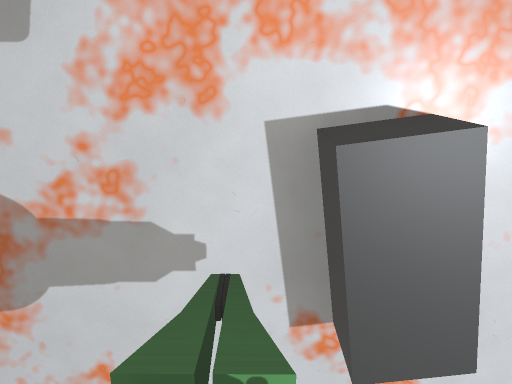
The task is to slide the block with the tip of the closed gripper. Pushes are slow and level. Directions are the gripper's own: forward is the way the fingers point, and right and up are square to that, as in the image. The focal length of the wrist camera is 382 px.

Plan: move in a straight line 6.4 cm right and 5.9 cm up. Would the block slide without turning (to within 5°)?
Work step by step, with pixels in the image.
The push goes from [225, 280] to [385, 150].
In the image, it goes mostly right.
The center of mass is at [393, 246]. Projected to the push's height, it's at [399, 253].
The push's line passes above the center of mass.
Pushing right, above the center of mass, turns it clockwise.
Answer: No.
